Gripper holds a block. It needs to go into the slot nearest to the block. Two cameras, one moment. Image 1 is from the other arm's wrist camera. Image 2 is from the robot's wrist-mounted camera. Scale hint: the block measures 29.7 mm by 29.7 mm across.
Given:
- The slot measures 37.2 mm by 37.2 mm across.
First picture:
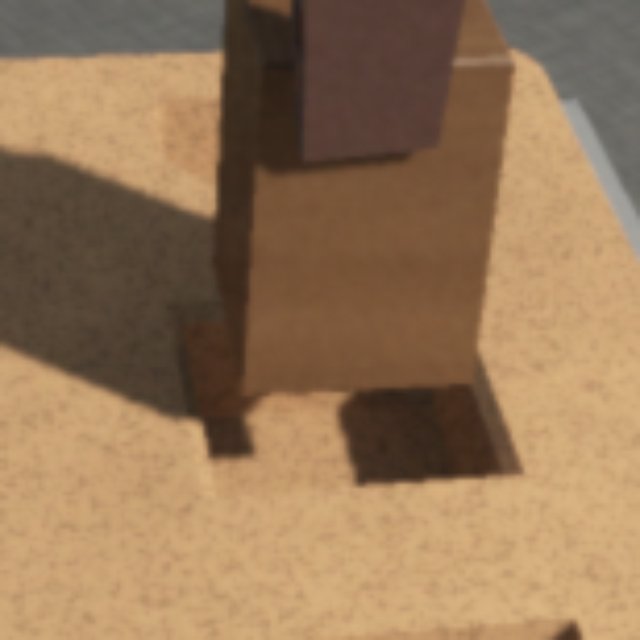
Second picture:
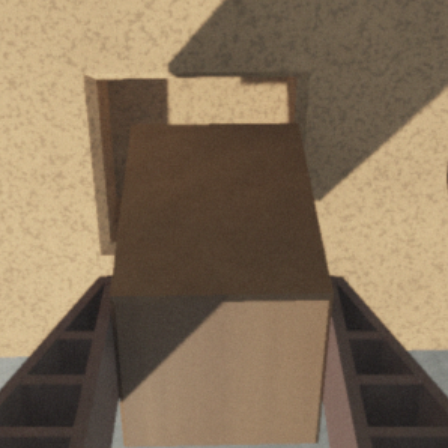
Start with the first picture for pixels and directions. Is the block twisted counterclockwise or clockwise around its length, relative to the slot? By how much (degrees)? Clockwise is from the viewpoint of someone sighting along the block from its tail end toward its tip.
0°
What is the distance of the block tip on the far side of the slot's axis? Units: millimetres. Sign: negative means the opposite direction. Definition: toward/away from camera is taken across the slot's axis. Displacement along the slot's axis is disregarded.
3.1
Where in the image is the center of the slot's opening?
[337, 386]
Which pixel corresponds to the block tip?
[338, 325]
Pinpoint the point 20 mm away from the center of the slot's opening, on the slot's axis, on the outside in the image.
[347, 263]
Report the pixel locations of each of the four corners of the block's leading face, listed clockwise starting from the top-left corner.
[218, 268], [421, 260], [466, 384], [247, 396]
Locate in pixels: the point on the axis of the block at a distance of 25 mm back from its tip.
[352, 165]
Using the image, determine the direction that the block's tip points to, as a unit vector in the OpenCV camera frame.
[-0.06, 0.82, 0.57]
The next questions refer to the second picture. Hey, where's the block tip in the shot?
[215, 191]
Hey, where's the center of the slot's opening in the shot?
[198, 169]
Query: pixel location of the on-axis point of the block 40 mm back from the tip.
[220, 337]
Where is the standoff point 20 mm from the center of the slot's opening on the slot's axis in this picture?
[198, 228]
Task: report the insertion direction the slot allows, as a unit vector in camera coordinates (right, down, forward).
[-0.03, -0.56, 0.83]
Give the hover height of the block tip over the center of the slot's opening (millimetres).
7.8 mm
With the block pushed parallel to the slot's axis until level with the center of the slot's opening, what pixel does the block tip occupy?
[214, 170]
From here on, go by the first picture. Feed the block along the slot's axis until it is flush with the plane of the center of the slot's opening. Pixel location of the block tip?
[334, 371]
